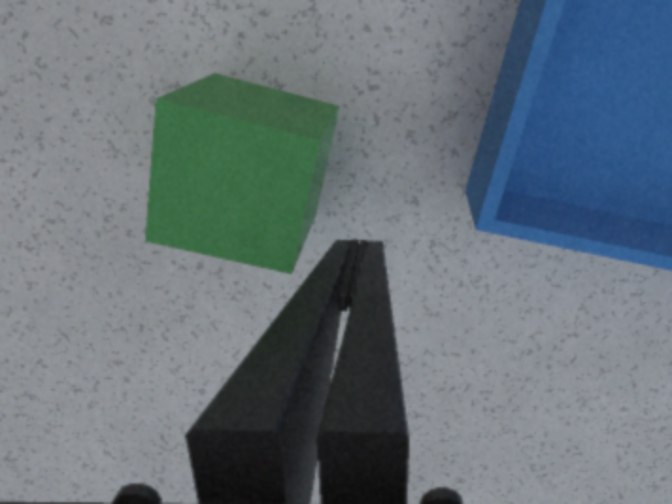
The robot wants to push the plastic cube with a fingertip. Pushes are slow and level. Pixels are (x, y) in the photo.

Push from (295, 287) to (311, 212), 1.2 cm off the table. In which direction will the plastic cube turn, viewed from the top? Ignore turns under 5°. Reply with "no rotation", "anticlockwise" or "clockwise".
anticlockwise
